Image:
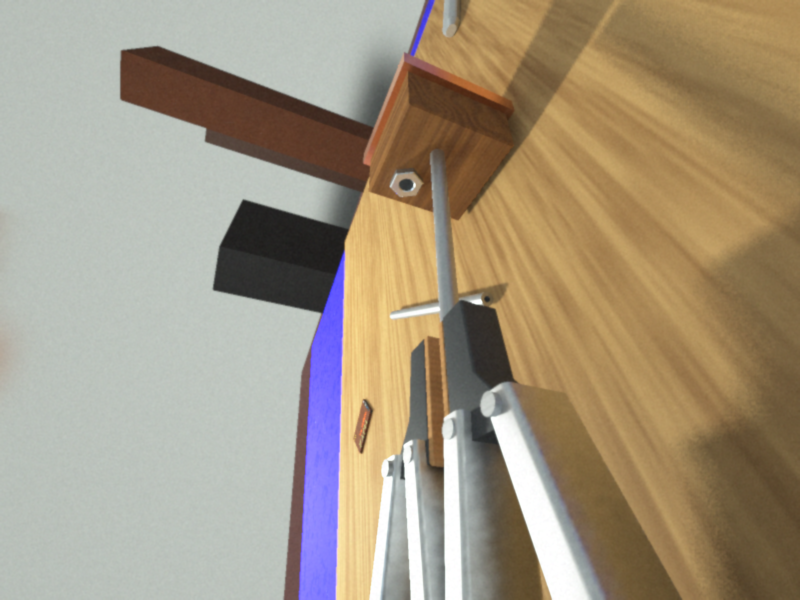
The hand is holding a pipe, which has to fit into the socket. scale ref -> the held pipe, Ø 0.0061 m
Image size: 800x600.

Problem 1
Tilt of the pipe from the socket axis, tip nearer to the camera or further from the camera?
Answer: Further
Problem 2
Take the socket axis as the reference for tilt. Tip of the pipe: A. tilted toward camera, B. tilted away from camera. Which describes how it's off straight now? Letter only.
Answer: B
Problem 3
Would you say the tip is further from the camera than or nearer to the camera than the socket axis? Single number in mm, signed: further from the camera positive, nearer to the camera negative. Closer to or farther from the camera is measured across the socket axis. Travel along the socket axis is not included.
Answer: -16.3
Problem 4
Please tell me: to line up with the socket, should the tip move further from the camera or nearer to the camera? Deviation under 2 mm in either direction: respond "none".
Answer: Further
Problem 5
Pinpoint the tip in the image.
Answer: [437, 155]
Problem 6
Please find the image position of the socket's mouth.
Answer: [406, 185]
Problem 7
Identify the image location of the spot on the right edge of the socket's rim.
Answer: [414, 184]
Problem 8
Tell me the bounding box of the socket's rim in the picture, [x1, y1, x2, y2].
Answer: [399, 179, 414, 191]
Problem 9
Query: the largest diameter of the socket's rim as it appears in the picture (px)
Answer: 15 px
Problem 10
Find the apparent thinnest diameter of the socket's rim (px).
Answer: 12 px
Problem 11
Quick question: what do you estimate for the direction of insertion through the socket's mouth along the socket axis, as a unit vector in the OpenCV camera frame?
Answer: [0.00, -0.82, 0.57]
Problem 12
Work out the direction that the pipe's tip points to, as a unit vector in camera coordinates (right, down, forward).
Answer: [0.01, -0.79, 0.62]
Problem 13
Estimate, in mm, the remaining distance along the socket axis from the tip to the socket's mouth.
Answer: 2.1 mm
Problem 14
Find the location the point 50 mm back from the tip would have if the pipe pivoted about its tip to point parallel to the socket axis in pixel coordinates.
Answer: [445, 242]
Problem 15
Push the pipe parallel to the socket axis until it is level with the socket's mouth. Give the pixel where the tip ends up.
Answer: [437, 152]
